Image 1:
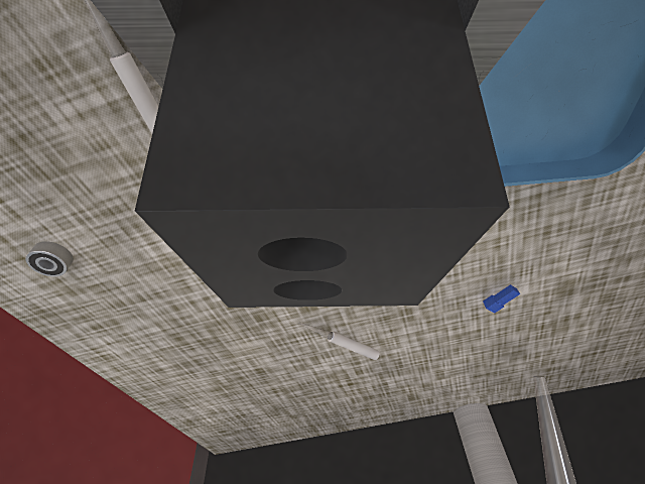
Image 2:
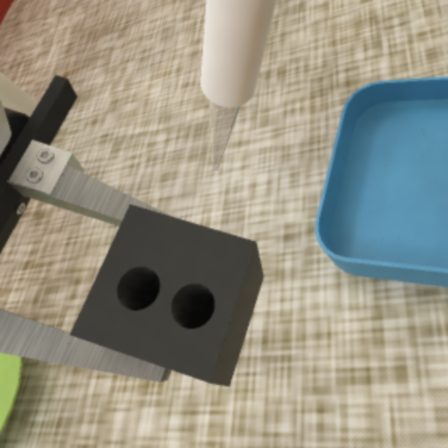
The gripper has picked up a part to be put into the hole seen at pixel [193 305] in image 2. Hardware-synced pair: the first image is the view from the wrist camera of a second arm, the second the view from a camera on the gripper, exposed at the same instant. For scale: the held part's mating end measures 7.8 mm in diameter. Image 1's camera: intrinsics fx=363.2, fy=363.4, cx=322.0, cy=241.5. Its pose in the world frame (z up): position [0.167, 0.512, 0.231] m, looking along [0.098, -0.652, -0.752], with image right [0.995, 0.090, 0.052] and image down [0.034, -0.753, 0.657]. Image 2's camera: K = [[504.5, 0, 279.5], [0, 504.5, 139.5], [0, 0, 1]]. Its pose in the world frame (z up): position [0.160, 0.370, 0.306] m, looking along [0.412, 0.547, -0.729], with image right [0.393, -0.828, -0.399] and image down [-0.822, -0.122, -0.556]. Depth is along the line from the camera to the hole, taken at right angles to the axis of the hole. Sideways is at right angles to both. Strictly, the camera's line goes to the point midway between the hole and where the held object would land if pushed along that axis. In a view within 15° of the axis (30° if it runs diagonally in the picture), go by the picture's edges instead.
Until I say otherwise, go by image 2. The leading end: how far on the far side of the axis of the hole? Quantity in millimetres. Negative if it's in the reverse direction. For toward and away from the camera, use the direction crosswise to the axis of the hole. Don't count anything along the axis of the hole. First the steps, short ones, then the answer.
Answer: Image 2: leading end at [215, 168], hole at [193, 305]
Image 1: leading end at [539, 376], hole at [307, 291]
Let g be the gap along the axis, d the offset away from image 2's camera, and s the offset to the right in image 2
s ≈ 23.2 mm
In image 2 it looks 21.1 mm out along the axis: 0.23 g + 0.92 d - 0.32 s = 21.1
In image 1 it looks 12.8 mm out along the axis: 0.96 g - 0.22 d + 0.18 s = 12.8
Solving: g = 15.2 mm, d = 27.2 mm
Final answer: 27.2

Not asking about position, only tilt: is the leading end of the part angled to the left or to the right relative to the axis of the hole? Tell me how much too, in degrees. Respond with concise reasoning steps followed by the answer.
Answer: Leading end at [215, 168]
50 mm back along its center line: [231, 65]
If it were straight, that would be at [182, 65]
The difference has a component of 43.1 px to the right
At about 5.02 px/mm, that's 43.1 / 5.02 = 8.6 mm
Its rear end leans asin(8.6 / 50) = 10° that way, so its leading end points to the left
Final answer: left, 10°

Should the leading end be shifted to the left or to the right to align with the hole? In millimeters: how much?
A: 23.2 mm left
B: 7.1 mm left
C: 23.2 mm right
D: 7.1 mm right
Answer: A

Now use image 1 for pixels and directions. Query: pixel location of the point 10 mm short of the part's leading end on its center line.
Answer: [554, 449]

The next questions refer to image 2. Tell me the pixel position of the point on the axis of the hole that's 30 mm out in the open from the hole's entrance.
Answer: [170, 284]

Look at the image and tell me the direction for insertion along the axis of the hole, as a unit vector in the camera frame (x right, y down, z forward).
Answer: [0.02, 0.45, 0.89]

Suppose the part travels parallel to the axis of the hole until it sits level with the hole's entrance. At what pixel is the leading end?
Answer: [221, 188]

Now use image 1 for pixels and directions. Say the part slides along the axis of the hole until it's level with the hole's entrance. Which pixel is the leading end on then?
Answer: [516, 281]

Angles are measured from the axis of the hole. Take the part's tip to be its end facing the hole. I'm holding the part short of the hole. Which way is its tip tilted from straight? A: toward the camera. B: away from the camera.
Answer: A
